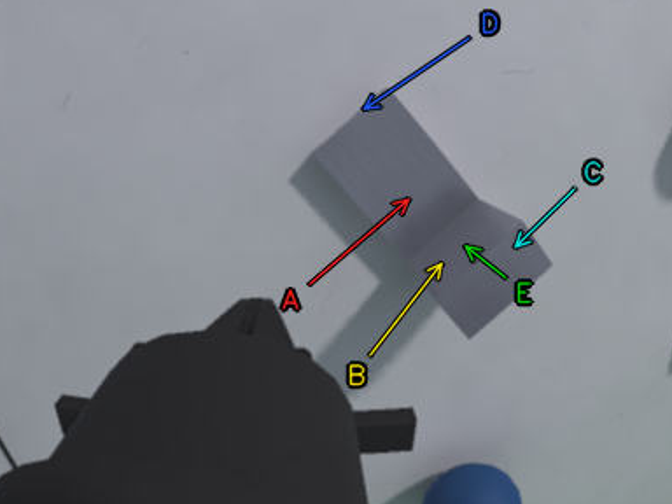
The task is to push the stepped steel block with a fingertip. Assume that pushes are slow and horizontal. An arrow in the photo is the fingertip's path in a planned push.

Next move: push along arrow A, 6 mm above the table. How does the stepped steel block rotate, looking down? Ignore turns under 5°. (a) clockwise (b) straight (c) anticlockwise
a
